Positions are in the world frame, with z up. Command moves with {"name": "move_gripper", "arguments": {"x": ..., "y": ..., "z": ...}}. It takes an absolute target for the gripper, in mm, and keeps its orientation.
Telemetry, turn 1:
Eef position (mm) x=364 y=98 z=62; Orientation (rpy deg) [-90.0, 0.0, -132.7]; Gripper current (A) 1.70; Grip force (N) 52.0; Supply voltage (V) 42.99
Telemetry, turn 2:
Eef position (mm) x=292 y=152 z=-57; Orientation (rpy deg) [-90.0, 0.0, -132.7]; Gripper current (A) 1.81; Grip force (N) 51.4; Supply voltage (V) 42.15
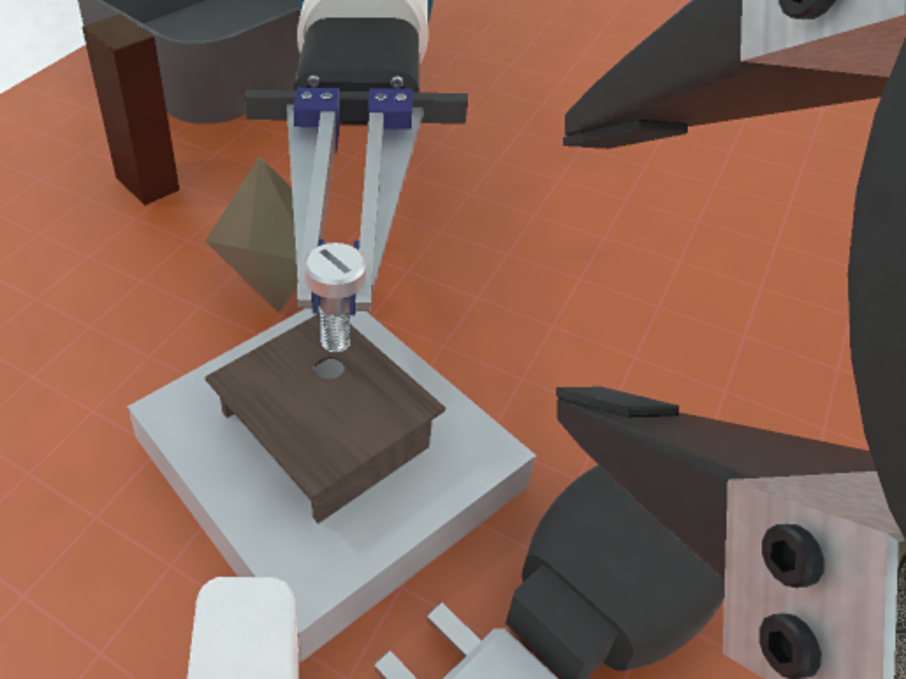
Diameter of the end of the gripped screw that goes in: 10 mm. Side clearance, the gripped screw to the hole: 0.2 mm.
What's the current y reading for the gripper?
152 mm

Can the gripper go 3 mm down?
{"name": "move_gripper", "arguments": {"x": 292, "y": 152, "z": -60}}

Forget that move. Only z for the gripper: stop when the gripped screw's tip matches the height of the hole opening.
{"name": "move_gripper", "arguments": {"x": 292, "y": 152, "z": -68}}
